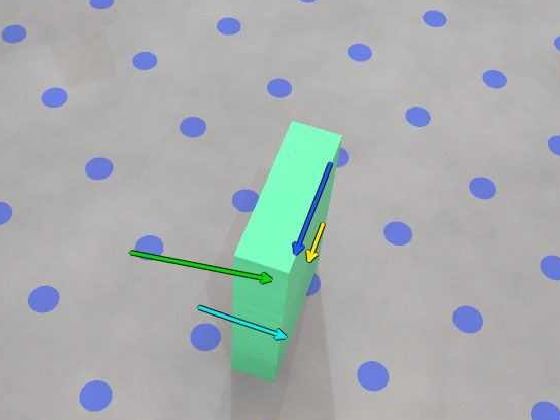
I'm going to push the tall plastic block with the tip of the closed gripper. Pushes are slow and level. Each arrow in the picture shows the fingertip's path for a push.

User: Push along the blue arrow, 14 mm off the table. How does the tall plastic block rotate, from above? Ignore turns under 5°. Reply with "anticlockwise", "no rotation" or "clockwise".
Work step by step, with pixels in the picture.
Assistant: The push goes from (330, 164) to (296, 252).
In the picture, it goes mostly down.
The center of mass is at (282, 260). Projected to the push's height, it's at (277, 299).
The push's line passes through the center of mass.
Pushing down, through the center of mass, slides it with almost no turn.
Answer: no rotation
